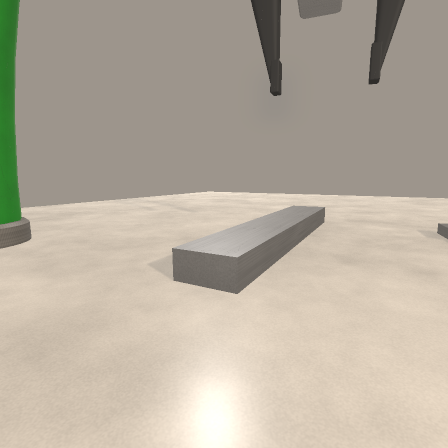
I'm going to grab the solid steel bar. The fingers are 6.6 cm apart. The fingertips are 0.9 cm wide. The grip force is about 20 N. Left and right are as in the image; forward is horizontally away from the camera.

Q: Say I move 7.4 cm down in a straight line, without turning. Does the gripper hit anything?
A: No.
